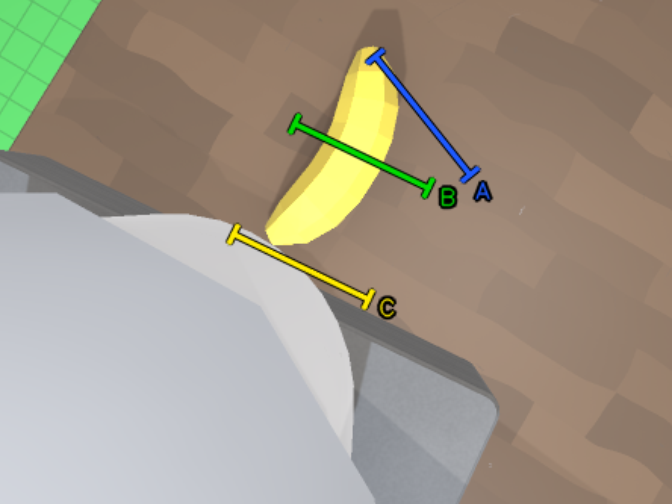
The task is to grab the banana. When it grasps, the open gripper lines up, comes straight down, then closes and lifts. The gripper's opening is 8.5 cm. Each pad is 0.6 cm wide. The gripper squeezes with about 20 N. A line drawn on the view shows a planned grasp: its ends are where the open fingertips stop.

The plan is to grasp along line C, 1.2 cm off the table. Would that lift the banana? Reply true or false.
false
